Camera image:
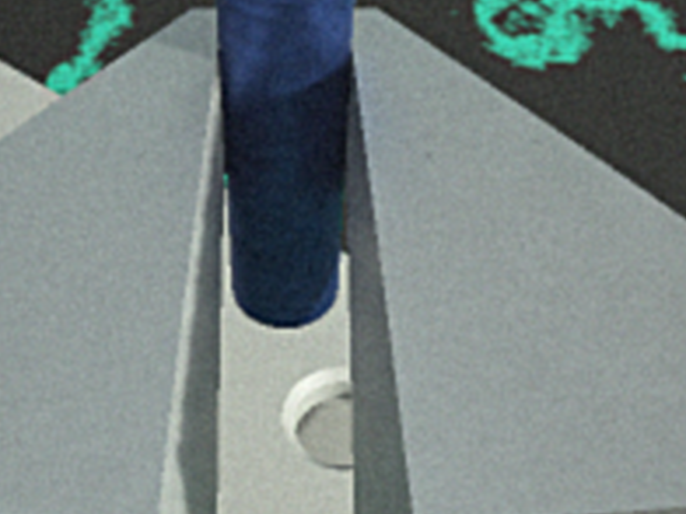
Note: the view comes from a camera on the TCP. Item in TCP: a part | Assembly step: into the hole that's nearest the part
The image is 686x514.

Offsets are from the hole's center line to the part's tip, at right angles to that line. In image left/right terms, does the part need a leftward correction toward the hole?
No
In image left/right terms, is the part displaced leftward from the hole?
Yes
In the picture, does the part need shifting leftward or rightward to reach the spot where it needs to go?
It needs shifting rightward.
